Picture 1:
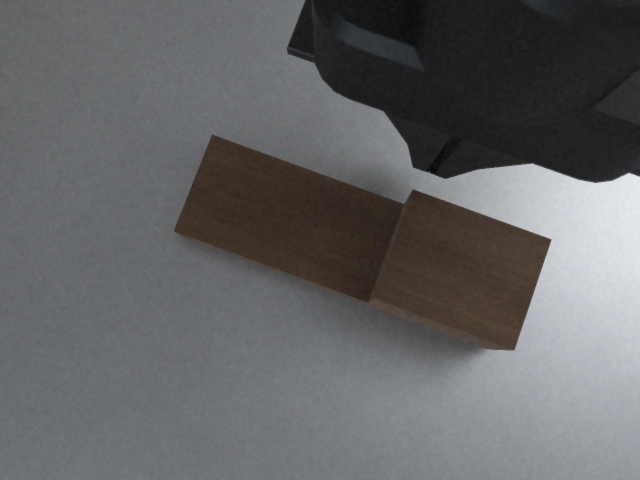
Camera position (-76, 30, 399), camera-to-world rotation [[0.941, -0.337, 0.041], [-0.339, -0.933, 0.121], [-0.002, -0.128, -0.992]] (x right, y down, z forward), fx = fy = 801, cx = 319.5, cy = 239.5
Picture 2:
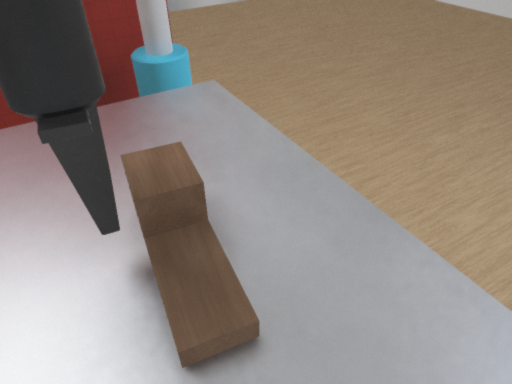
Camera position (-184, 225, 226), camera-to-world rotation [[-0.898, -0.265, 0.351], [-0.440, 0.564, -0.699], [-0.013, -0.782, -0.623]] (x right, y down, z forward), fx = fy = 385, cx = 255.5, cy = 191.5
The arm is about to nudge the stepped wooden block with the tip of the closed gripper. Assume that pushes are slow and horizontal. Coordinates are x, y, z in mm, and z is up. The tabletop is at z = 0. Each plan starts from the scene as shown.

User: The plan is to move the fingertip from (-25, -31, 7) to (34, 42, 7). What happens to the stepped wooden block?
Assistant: It slides, and turns counterclockwise by about 40° (seen from above).

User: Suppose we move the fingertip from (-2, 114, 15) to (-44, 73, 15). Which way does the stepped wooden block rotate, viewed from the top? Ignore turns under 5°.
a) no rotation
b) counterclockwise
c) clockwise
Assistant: b

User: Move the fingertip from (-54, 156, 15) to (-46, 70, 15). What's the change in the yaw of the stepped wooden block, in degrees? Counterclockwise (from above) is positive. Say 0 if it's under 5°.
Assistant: 24

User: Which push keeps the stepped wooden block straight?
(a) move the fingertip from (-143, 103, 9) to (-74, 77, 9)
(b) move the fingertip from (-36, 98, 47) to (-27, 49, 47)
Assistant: (b)

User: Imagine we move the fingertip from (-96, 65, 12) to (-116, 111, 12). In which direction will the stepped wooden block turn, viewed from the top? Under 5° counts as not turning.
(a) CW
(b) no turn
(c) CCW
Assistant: a

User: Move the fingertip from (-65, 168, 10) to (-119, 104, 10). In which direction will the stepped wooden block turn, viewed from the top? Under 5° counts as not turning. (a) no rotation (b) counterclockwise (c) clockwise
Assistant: b

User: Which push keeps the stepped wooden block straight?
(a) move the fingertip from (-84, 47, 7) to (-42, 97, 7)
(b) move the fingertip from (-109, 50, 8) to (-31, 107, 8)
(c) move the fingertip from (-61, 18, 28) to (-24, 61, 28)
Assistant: (c)

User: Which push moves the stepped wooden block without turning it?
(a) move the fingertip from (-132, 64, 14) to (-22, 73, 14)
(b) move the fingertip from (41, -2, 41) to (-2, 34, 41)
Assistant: (b)
